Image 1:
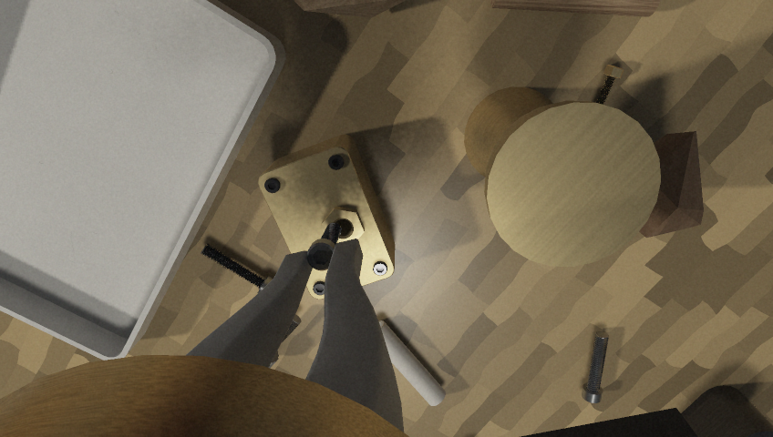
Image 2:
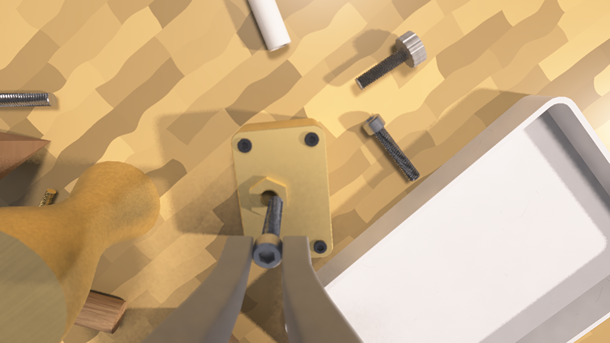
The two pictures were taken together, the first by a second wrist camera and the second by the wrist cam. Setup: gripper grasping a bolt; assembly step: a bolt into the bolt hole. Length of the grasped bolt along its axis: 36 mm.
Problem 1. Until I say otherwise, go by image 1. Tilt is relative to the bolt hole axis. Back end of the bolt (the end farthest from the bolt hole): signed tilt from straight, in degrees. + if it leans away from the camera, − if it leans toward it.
-7°
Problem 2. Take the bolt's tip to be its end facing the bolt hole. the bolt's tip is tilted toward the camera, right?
no
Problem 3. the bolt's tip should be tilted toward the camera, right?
yes
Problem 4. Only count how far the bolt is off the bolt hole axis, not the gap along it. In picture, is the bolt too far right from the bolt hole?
No
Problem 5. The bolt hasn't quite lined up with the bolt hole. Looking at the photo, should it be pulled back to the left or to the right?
It should be pulled back to the right.
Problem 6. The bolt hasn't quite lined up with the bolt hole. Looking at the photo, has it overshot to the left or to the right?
It has overshot to the left.
